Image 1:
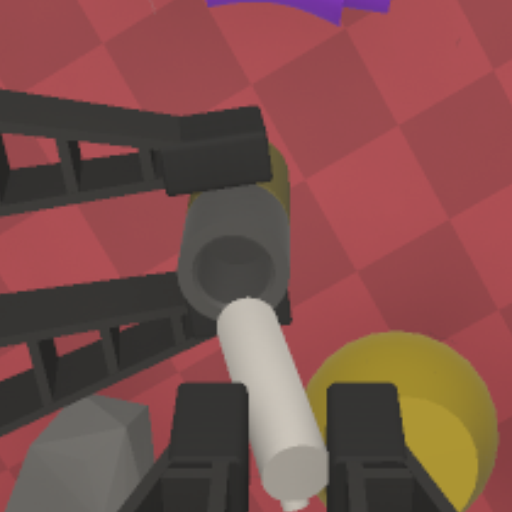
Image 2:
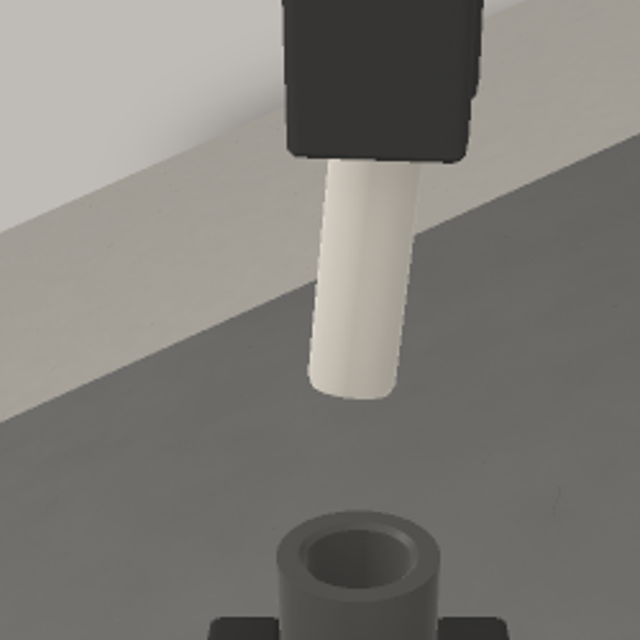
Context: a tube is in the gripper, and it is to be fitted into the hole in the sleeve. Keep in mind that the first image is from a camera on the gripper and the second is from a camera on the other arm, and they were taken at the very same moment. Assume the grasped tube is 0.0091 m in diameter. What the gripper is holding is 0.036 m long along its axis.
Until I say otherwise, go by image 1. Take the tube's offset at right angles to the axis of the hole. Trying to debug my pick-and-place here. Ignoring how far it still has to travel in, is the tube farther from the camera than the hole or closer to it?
Closer
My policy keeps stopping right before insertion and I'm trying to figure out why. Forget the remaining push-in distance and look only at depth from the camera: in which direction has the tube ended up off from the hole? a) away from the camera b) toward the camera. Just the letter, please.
b
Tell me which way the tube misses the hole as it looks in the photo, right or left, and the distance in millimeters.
Right, 2 millimeters
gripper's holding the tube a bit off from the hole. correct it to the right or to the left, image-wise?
to the left
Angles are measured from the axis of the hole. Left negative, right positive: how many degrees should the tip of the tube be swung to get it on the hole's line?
12°
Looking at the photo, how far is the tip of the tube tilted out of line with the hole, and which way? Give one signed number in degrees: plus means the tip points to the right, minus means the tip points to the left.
-12°
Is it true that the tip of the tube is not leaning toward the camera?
No
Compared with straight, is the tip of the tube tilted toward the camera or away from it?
The tip is tilted 4° toward the camera.
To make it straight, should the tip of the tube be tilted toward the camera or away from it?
The tip should be tilted 4° away from the camera.
